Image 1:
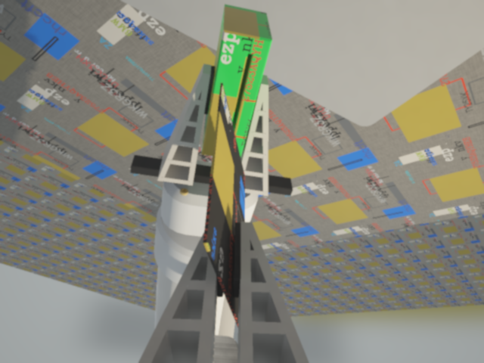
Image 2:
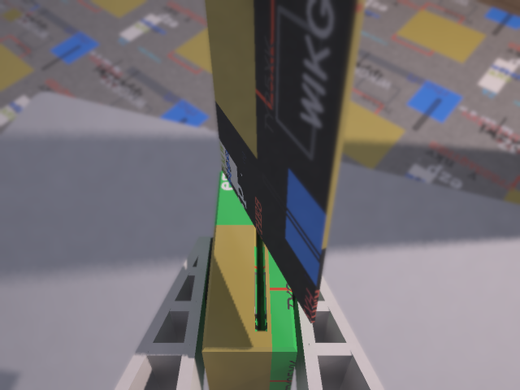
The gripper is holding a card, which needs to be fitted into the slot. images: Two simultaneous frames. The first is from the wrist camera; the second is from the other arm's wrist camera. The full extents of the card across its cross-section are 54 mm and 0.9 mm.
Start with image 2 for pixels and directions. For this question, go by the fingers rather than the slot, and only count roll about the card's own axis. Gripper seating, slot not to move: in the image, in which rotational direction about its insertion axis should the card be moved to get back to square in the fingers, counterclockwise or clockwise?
Clockwise

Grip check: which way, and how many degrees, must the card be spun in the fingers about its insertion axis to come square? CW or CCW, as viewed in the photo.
CW 13°

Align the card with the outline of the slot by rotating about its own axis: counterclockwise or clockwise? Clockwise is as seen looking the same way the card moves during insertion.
clockwise

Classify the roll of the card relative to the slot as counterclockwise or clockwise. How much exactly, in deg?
counterclockwise, 23°

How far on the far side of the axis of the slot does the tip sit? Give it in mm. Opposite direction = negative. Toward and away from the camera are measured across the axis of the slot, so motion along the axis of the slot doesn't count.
-7.3

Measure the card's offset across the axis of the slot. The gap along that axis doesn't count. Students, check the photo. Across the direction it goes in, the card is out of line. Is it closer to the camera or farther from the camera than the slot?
Closer

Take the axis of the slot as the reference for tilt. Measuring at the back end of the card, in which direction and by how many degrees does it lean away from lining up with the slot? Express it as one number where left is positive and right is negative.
+2°

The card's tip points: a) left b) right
b

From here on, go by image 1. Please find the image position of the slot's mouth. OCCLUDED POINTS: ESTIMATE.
[237, 108]

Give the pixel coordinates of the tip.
[234, 133]

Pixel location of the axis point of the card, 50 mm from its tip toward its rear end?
[230, 210]

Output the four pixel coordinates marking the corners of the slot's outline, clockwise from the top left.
[247, 55], [251, 55], [229, 151], [225, 151]

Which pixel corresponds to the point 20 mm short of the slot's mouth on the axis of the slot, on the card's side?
[237, 131]

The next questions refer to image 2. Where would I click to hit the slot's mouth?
[259, 239]

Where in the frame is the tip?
[259, 232]

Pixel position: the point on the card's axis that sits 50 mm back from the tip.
[255, 27]

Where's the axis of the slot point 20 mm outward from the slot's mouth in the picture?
[260, 186]

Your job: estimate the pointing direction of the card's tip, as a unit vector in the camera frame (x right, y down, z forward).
[0.03, 0.74, 0.67]

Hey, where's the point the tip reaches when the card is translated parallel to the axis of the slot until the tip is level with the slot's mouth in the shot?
[258, 260]

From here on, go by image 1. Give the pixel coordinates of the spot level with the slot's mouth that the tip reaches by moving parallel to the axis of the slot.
[233, 120]
